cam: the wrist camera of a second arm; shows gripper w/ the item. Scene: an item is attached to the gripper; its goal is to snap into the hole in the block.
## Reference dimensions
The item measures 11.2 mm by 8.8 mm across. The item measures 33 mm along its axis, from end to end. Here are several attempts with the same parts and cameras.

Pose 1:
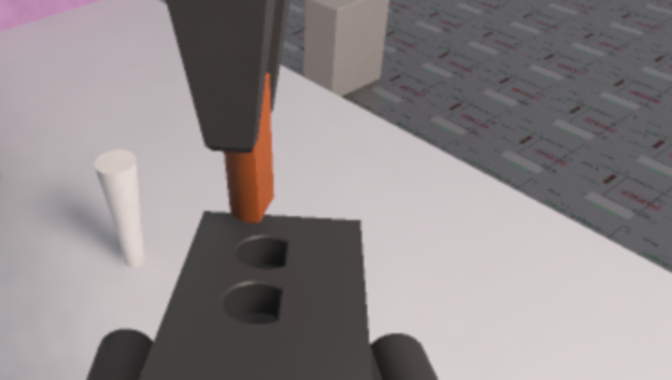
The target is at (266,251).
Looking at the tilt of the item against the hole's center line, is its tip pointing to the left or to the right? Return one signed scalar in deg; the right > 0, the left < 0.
+3.4

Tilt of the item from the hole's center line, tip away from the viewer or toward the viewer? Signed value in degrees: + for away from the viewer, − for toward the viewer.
+13.1

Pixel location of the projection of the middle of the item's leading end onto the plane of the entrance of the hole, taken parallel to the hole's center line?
(254,217)

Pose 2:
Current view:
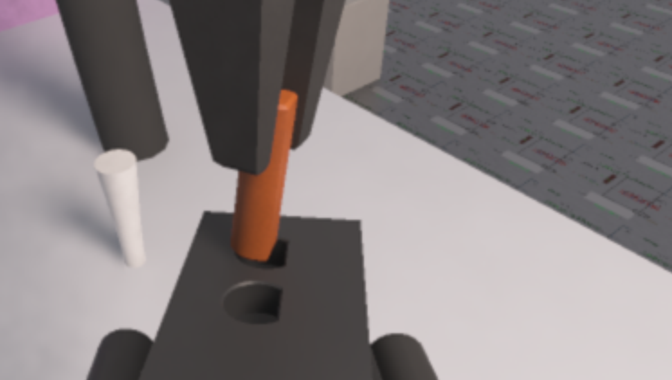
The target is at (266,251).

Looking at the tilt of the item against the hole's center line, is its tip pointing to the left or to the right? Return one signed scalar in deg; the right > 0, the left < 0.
-5.8

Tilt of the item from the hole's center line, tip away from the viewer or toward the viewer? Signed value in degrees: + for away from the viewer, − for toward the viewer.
-0.7

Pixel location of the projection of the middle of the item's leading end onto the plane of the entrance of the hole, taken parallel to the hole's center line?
(256,250)

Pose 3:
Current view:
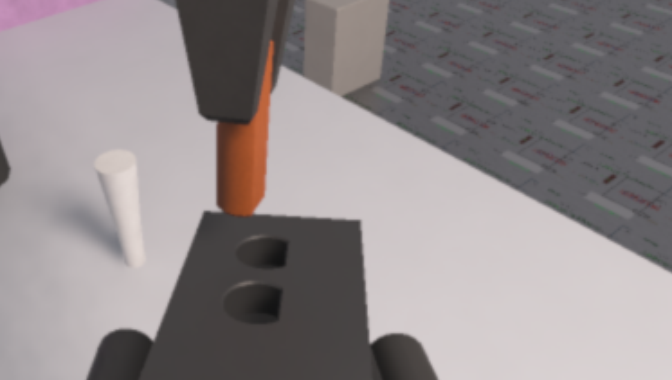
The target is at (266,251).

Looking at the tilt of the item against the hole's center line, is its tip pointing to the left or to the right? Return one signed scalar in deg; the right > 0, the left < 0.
-1.7

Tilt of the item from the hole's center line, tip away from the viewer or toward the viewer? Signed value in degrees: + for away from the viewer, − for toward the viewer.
+0.1

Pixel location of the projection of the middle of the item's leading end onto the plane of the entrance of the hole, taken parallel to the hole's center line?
(243,248)

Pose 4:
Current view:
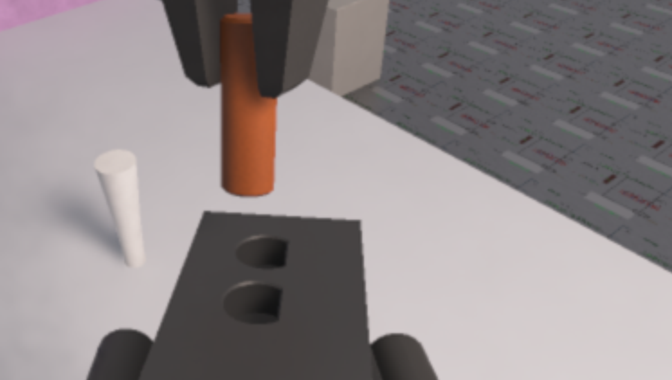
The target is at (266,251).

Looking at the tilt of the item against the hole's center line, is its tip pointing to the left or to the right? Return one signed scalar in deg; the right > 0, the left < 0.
-0.5

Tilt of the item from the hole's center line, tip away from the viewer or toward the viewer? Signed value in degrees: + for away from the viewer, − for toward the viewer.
-5.3

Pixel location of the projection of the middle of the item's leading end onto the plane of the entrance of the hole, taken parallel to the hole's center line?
(248,250)

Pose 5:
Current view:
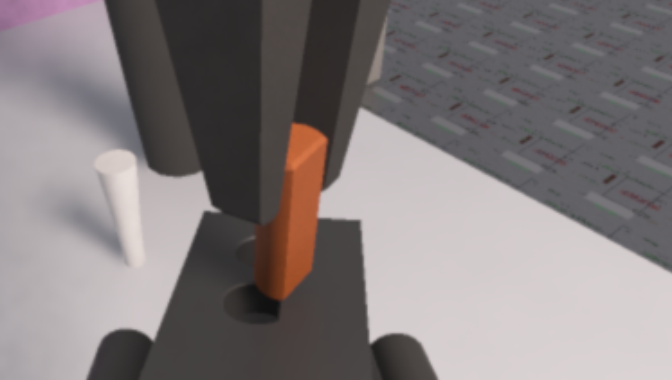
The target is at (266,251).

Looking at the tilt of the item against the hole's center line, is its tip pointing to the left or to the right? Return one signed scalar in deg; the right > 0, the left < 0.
-1.0

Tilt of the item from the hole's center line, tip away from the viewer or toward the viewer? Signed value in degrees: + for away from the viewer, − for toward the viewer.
+16.9

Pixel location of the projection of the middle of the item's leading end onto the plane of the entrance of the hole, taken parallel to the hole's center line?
(283,286)

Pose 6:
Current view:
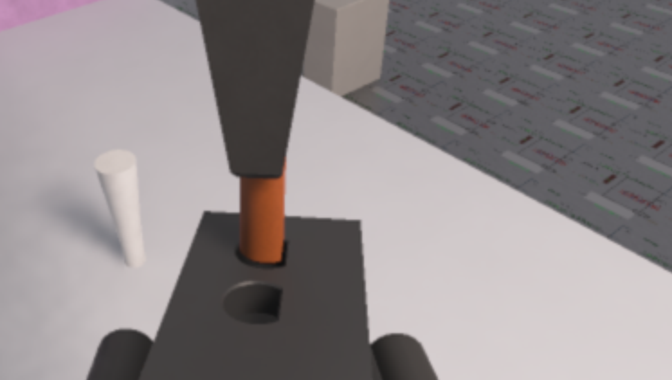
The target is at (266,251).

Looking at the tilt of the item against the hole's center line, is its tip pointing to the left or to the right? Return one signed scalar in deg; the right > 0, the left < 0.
0.0

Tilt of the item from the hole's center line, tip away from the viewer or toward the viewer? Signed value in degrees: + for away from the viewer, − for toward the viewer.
0.0

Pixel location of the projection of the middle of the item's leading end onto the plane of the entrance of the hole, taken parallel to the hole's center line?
(266,251)

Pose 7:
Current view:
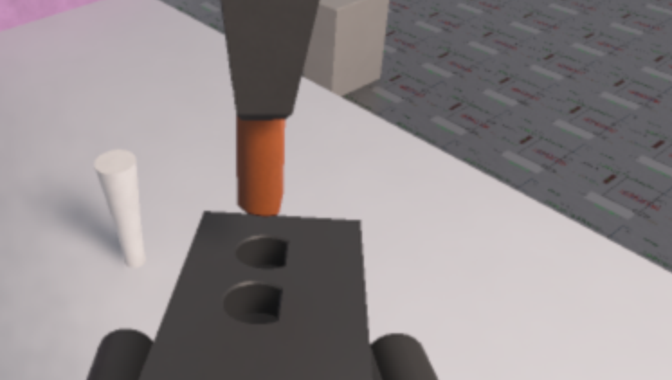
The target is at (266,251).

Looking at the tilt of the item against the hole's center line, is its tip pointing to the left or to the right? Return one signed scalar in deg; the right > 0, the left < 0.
+0.6

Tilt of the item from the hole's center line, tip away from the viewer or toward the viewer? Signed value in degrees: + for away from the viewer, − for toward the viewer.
-1.4

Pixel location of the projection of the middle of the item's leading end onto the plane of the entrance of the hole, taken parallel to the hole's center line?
(264,257)
